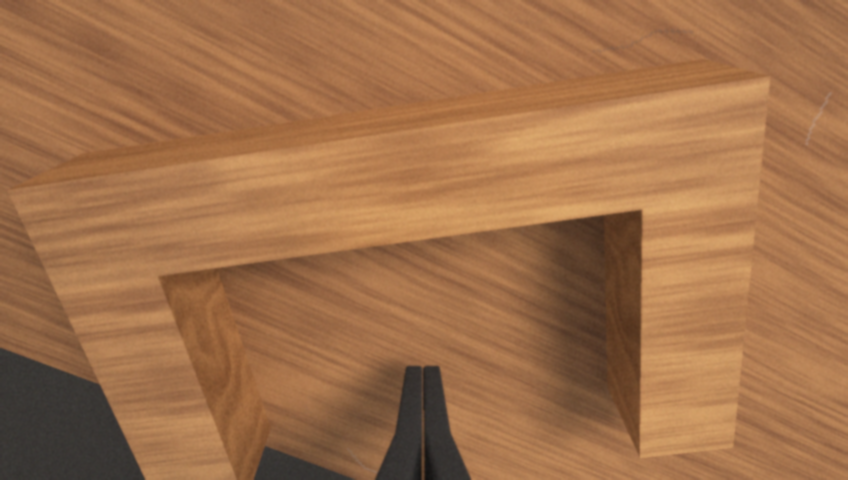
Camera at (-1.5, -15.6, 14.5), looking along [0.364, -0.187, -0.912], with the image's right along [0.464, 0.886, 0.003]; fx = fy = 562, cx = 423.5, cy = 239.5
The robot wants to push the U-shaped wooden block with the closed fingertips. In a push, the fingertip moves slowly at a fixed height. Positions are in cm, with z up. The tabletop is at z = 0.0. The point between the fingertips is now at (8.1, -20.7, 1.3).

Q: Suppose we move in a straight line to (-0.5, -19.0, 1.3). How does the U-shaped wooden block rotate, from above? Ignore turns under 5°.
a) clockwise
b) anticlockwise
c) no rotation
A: a

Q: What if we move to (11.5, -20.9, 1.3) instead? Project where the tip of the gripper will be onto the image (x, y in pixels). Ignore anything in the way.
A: (466, 471)
